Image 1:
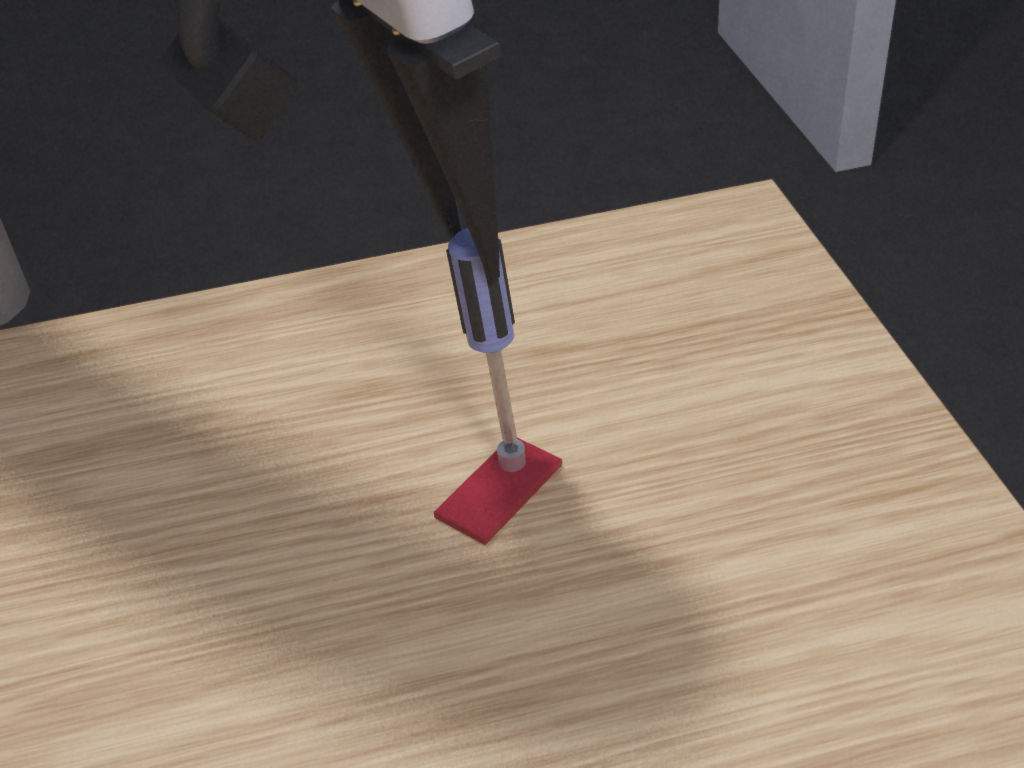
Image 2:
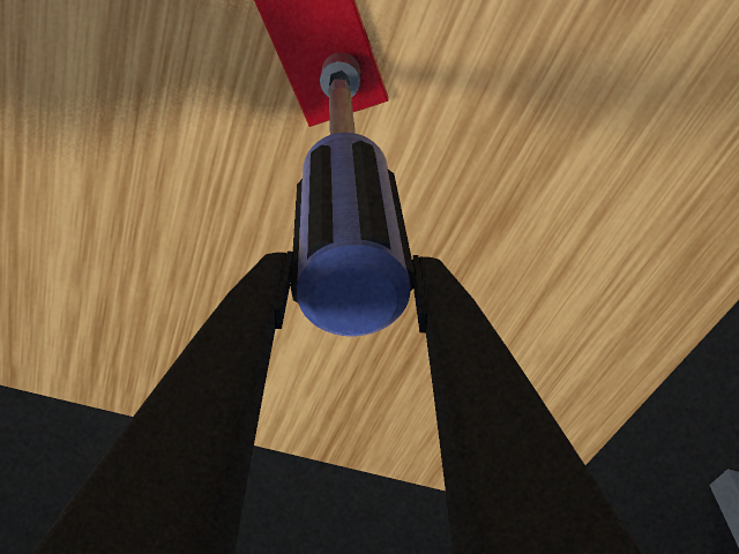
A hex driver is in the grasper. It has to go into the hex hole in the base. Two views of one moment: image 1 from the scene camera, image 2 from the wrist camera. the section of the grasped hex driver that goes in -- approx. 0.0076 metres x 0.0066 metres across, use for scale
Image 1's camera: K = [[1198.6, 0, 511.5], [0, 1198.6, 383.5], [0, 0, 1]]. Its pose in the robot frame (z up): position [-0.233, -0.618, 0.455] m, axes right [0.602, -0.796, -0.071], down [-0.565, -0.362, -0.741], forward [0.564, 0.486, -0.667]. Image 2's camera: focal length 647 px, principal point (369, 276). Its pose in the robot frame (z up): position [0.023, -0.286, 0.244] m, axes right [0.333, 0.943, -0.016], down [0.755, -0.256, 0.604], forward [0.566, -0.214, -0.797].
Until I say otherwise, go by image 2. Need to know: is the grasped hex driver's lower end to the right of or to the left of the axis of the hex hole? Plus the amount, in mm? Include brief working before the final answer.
Tip at (339, 88), hex hole at (339, 81)
Gap along the axis ≈ 6.0 mm
Pushed straight in, it lands at (340, 82)
Its miss has a component of 0.5 px right
Scale that way ≈ 2.79 px/mm
Offset = 0.5 / 2.79 = 0.2 mm
Final answer: 0.2 mm right
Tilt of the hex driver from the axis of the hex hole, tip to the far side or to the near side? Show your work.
If it were straight, the hex driver would be seen about 21° from end-on
It's seen about 19° from end-on
Its rear end leans 21 - 19 = 2° to the near side, so its tip points to the far side
Final answer: Far side
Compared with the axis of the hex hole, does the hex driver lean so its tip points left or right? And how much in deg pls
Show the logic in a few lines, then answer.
Tip at (339, 88)
50 mm back along its center line: (343, 147)
If it were straight, that would be at (330, 152)
The difference has a component of 12.5 px right
At about 3.46 px/mm, that's 12.5 / 3.46 = 3.6 mm
Its rear end leans asin(3.6 / 50) = 4° that way, so its tip points left
Final answer: 4 deg left
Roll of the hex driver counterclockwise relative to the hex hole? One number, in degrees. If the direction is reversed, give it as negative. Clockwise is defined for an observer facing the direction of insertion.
-22
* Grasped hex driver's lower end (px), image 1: (510, 439)
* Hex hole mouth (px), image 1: (510, 448)
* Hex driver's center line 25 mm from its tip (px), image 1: (503, 402)
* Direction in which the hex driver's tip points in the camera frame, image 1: [0.14, 0.77, 0.63]
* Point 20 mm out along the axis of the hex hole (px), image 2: (336, 103)
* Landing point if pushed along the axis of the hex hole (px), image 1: (510, 447)
